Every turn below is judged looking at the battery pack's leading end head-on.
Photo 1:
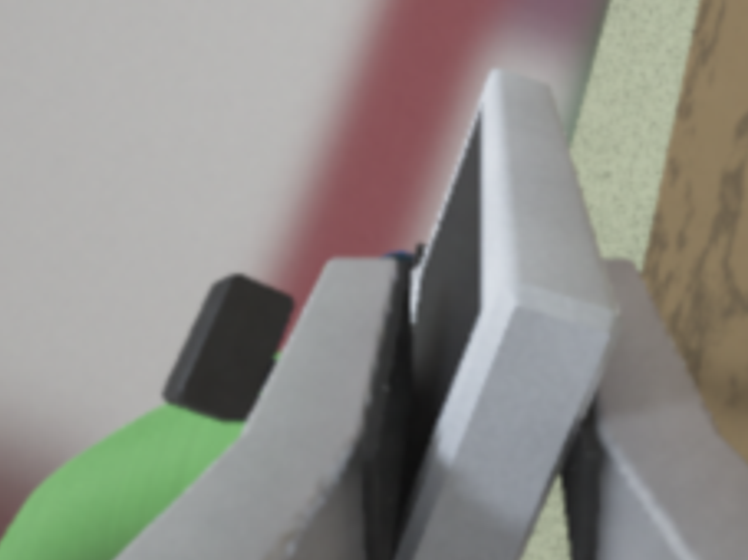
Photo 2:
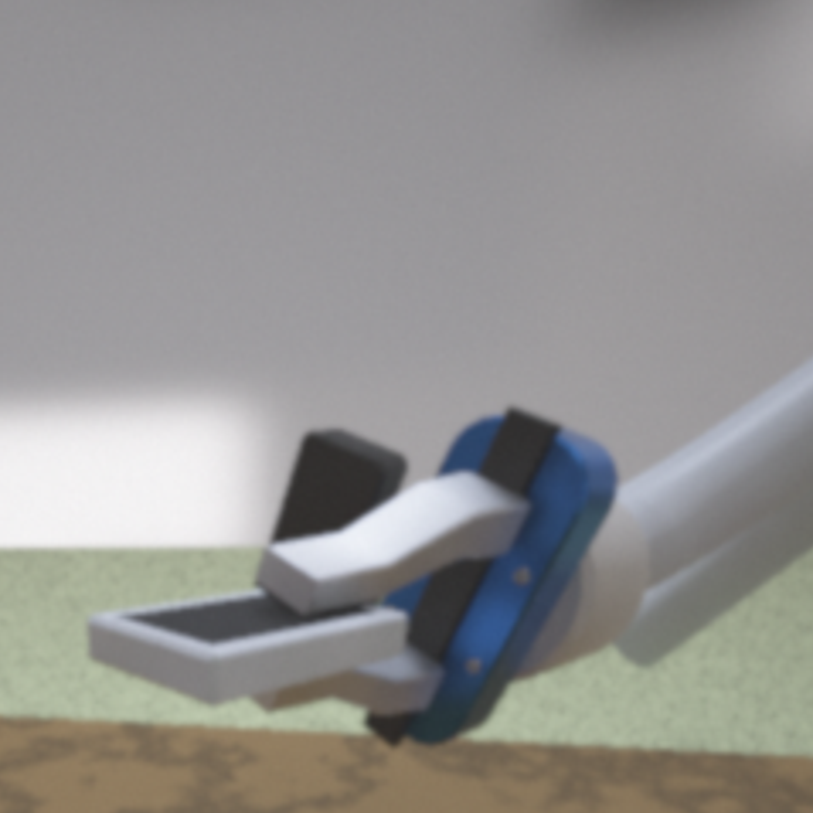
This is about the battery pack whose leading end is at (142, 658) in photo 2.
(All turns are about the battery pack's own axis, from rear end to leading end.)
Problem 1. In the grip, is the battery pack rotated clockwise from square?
No
